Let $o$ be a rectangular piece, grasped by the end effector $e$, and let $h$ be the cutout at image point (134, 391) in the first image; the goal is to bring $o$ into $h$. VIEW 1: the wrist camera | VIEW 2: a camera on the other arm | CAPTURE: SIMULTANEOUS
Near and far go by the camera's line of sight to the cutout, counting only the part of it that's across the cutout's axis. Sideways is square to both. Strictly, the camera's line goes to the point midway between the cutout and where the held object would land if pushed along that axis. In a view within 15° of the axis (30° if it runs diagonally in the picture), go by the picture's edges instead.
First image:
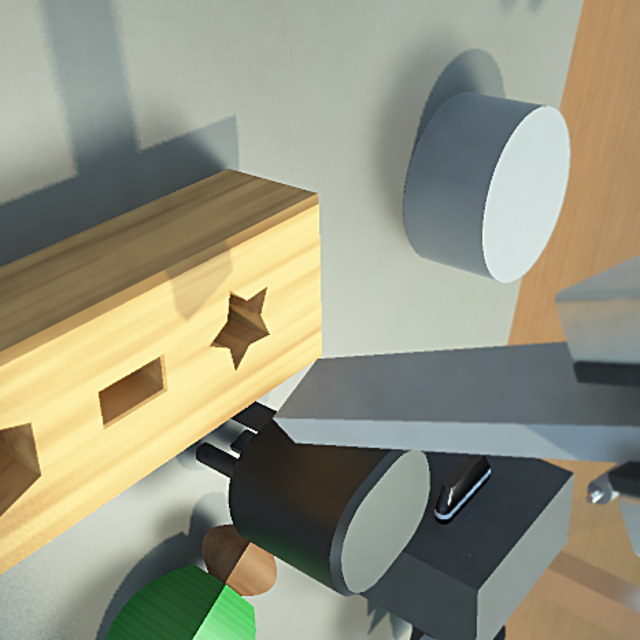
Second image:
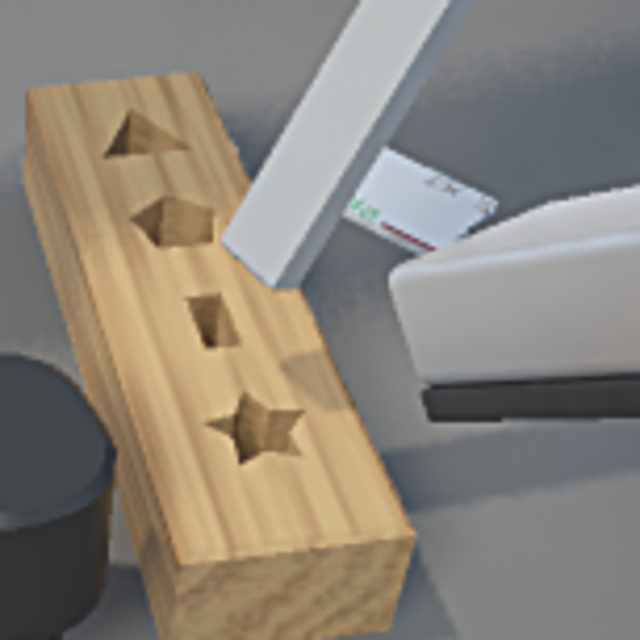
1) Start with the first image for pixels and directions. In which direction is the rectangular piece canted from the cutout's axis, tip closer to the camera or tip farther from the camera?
Farther
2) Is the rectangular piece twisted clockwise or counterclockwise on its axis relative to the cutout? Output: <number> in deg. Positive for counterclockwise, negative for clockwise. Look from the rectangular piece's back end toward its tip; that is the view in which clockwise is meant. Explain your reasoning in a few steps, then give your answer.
Across its tip, its midline runs from [284, 426] to [322, 374]
Matched to the cutout, that would run from [277, 415] to [328, 385]
So it's rolled about 23° counterclockwise
Answer: 23
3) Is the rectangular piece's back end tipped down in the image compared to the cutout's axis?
No
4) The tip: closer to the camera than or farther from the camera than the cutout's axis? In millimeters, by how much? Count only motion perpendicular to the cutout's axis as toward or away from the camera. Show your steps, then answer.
The first image: tip at [303, 400], cutout at [134, 391]
The second image: tip at [254, 269], cutout at [214, 318]
Let g be the gap along the axis, d the offset away from the first image's camera, and s the offset downward in the first image
s ≈ -10.6 mm
In the first image it looks 25.3 mm out along the axis: 0.75 g + 0.66 d + 0.03 s = 25.3
In the second image it looks 8.5 mm out along the axis: 0.75 g - 0.61 d + 0.27 s = 8.5
Solving: g = 24.3 mm, d = 11.2 mm
Answer: Farther, 11.2 mm
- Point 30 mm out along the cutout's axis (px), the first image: [267, 458]
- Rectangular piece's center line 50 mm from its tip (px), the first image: [535, 398]
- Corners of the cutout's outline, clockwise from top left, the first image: [100, 393], [162, 356], [165, 389], [105, 426]
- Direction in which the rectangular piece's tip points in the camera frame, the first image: [-0.53, 0.09, 0.84]
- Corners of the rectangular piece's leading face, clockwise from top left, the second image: [224, 248], [240, 250], [285, 291], [269, 289]
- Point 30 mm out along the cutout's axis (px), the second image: [233, 181]
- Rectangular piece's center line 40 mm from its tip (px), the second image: [390, 45]
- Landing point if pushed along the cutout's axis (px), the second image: [237, 379]
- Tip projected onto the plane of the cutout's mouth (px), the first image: [198, 353]
